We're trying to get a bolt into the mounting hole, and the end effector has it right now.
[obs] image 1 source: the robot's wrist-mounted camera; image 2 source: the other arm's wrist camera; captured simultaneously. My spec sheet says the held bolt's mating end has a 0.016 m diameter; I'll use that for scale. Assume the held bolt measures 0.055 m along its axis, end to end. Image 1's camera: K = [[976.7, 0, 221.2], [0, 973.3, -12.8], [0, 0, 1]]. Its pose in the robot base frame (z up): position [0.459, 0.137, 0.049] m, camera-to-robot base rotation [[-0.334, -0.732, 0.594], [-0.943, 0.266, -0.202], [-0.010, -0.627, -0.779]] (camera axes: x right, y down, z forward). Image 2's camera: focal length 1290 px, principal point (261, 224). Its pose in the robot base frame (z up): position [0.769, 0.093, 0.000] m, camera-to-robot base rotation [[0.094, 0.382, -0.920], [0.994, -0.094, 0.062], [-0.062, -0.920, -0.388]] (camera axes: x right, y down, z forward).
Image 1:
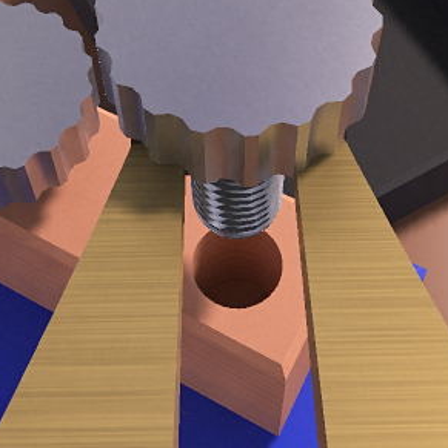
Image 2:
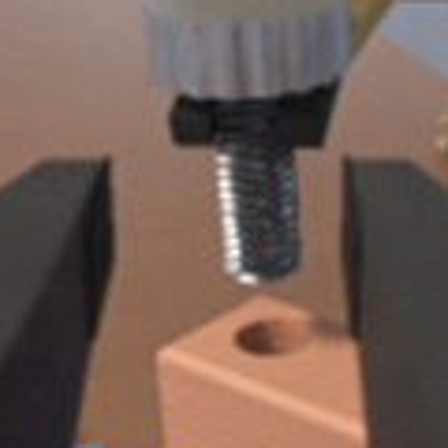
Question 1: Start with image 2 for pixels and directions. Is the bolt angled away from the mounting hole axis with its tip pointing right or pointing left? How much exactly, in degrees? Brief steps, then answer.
Tip at (263, 268)
50 mm back along its center line: (247, 26)
If it were straight, that would be at (247, 26)
The difference has a component of 0.0 px right
At about 5.36 px/mm, that's 0.0 / 5.36 = 0.0 mm
Its top leans asin(0.0 / 50) = 0° that way
Answer: 0 degrees

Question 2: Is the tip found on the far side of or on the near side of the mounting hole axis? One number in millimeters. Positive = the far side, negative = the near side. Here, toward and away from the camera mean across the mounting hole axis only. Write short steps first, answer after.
Image 2: tip at (263, 268), mounting hole at (274, 336)
Image 1: tip at (236, 199), mounting hole at (237, 264)
Let g be the gap along the axis, d the offset away from image 2's camera, and s the offset to the right in image 2
s ≈ -1.1 mm
In image 2 it looks 13.8 mm out along the axis: 0.88 g + 0.47 d = 13.8
In image 1 it looks 11.1 mm out along the axis: 0.39 g - 0.88 d - 0.26 s = 11.1
Solving: g = 18.0 mm, d = -4.3 mm
Answer: -4.3

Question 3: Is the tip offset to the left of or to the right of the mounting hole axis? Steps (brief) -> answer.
Tip at (263, 268), mounting hole at (274, 336)
Gap along the axis ≈ 17.9 mm
Pushed straight in, it lands at (269, 347)
Its miss has a component of 5.5 px left
Scale that way ≈ 4.79 px/mm
Offset = 5.5 / 4.79 = 1.1 mm
Answer: Left

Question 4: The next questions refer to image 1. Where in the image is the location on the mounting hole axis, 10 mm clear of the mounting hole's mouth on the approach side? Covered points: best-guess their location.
(237, 241)

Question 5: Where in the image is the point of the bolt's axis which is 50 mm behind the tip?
(237, 33)

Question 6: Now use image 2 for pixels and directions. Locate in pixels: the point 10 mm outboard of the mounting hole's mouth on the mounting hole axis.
(271, 294)

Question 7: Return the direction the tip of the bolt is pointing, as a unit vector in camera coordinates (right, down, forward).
[0.06, 0.92, 0.39]

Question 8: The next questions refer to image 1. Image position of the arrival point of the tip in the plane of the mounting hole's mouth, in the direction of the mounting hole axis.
(236, 241)
